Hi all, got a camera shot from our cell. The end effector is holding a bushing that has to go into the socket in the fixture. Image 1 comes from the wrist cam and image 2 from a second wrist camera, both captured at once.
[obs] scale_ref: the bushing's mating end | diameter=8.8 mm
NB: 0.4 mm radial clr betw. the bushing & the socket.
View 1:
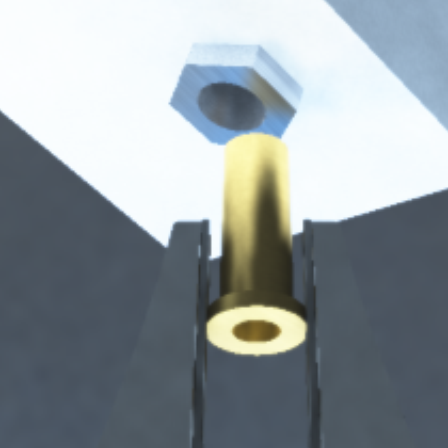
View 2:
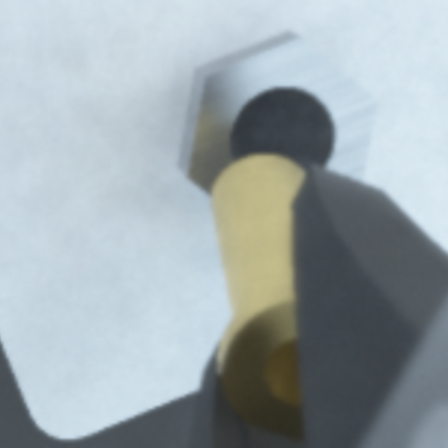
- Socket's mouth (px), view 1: (231, 107)
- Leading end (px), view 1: (256, 153)
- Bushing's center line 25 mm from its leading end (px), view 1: (256, 331)
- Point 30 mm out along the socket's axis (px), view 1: (162, 299)
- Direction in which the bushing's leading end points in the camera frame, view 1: [0.00, -0.73, 0.69]
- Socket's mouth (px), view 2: (283, 139)
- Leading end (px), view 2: (262, 201)
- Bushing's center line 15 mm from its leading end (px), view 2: (286, 294)
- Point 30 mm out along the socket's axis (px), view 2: (400, 239)
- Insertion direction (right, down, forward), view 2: [-0.13, -0.16, 0.98]
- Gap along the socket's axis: 5.5 mm
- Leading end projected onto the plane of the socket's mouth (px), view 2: (246, 184)
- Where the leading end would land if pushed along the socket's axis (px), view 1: (266, 122)
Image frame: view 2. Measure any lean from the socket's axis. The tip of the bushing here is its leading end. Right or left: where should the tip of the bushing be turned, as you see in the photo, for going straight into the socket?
left
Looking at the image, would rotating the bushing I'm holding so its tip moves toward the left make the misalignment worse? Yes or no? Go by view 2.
No
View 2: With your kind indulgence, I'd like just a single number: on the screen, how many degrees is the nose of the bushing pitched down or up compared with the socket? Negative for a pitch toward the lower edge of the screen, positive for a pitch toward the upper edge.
+12°
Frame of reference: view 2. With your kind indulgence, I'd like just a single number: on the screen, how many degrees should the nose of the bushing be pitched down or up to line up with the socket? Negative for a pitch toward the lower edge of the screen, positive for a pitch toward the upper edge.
-12°
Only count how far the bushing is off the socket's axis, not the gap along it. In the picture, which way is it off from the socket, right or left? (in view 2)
left
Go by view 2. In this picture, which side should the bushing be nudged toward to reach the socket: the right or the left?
It should be nudged toward the right.
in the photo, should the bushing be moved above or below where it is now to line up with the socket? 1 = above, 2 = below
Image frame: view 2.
1
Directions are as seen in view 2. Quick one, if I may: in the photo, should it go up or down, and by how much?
Up, 4.0 mm
